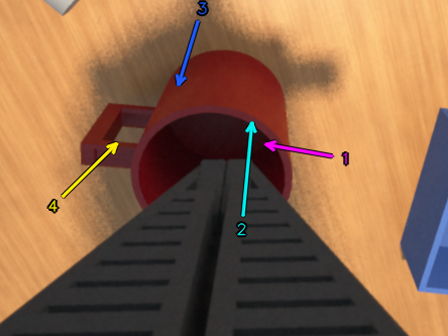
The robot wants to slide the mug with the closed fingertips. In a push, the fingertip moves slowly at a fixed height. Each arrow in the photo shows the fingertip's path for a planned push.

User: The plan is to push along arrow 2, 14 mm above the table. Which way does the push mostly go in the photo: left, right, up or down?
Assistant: up

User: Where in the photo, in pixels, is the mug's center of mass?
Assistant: (209, 133)

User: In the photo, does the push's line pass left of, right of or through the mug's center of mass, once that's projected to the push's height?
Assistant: Right of it

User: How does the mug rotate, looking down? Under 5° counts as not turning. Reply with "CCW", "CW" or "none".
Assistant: CCW
